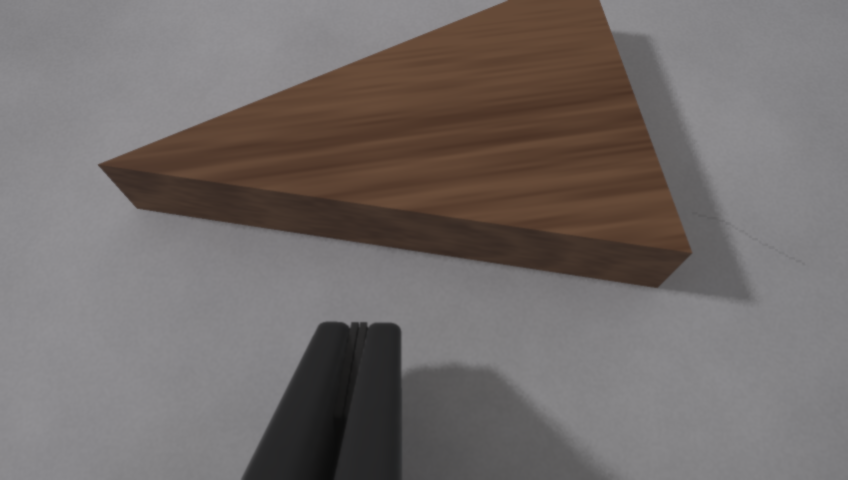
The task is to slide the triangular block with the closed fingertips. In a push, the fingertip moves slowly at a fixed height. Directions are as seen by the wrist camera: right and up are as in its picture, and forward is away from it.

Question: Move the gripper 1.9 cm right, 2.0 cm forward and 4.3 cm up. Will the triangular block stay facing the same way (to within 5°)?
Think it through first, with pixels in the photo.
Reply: The push goes from (361, 360) to (459, 139).
In the photo, it goes mostly up.
The center of mass is at (459, 142).
The push's line passes through the center of mass.
Pushing up, through the center of mass, slides it with almost no turn.
Answer: Yes

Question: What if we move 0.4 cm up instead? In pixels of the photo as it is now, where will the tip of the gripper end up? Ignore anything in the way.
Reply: (362, 338)
